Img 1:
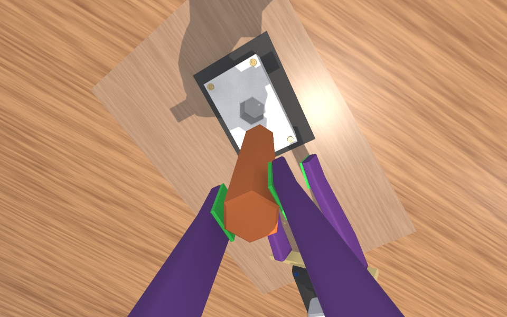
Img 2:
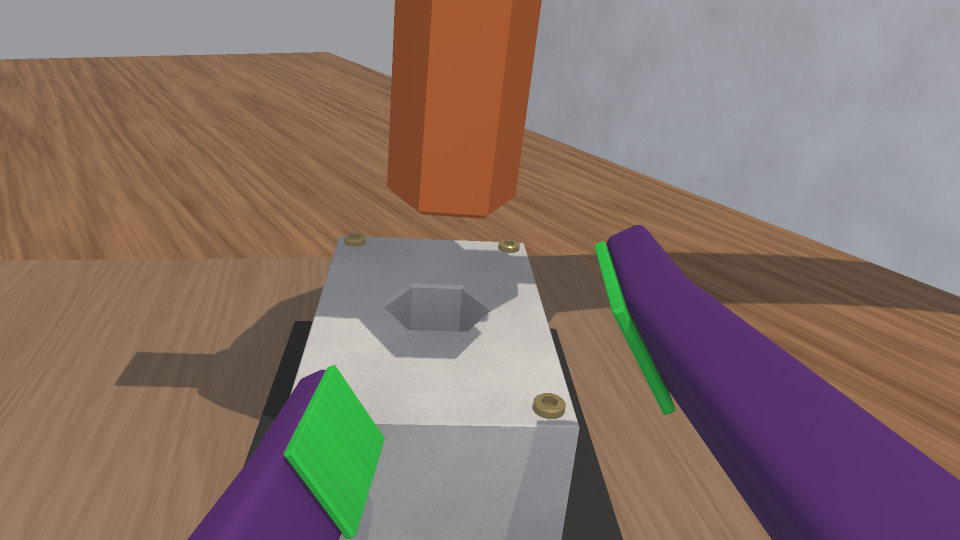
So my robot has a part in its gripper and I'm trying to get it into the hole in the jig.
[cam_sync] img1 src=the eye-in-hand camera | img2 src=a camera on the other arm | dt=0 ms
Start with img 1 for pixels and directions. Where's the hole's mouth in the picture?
(251, 111)
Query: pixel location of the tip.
(259, 138)
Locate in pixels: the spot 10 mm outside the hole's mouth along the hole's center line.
(250, 112)
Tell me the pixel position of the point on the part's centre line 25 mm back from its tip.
(258, 148)
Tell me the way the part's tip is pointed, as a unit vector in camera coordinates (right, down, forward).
[0.06, -0.38, 0.92]
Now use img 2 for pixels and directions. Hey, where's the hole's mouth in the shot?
(437, 306)
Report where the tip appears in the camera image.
(451, 196)
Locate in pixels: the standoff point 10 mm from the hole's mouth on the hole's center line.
(439, 271)
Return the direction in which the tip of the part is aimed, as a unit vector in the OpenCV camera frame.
[-0.10, 0.88, 0.46]
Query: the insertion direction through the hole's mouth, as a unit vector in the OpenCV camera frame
[-0.07, 0.90, 0.42]
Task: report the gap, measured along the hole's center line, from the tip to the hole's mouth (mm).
38
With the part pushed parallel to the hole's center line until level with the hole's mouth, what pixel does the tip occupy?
(442, 348)
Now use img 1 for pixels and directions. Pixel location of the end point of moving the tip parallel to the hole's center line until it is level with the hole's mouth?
(262, 129)
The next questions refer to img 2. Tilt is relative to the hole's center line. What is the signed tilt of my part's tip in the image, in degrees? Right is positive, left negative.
-1.6°
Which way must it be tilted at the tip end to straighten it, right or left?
right
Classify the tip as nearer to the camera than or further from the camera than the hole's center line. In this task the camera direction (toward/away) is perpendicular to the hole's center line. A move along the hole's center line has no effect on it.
nearer
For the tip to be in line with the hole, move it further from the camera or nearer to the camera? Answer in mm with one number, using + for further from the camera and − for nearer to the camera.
21
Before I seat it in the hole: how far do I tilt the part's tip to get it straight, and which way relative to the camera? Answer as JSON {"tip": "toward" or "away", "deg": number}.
{"tip": "toward", "deg": 2.8}
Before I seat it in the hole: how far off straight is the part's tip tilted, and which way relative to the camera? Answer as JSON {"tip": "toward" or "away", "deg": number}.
{"tip": "away", "deg": 2.8}
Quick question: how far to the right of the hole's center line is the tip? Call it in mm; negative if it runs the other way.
2
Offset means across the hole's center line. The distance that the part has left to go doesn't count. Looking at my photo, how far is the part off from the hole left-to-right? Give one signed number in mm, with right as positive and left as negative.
+2 mm
